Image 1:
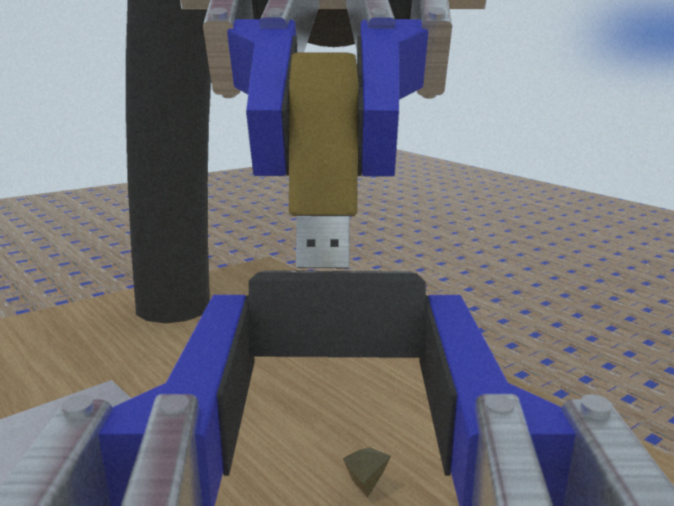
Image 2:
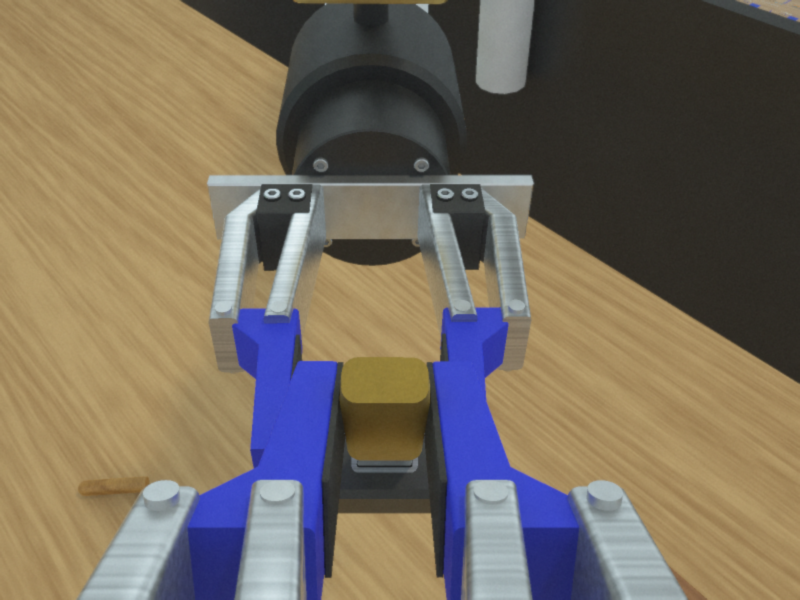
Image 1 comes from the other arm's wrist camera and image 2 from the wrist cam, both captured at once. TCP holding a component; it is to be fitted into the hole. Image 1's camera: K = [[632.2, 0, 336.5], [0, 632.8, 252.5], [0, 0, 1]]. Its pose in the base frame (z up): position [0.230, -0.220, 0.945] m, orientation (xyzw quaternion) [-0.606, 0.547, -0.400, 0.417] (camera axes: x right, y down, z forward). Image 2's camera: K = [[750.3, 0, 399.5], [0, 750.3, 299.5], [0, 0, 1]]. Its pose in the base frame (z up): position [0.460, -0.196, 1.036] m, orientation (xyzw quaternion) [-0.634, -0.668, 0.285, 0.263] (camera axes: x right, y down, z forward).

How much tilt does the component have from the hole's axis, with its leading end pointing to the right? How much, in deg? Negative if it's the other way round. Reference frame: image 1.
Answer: 0
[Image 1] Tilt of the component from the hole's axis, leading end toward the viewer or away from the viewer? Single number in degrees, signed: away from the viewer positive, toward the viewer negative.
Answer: 0
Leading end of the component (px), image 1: (323, 268)
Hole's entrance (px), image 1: (322, 271)
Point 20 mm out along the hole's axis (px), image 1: (323, 184)
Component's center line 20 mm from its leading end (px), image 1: (323, 180)
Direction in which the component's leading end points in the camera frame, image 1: [-0.01, 1.00, 0.01]
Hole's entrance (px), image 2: (384, 456)
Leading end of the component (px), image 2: (384, 455)
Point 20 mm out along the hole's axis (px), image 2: (384, 430)
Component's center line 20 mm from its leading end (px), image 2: (384, 429)
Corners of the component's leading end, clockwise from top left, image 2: (358, 445), (411, 445), (411, 465), (357, 465)
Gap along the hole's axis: 1 mm
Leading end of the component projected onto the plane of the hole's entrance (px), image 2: (384, 456)
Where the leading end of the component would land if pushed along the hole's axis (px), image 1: (323, 271)
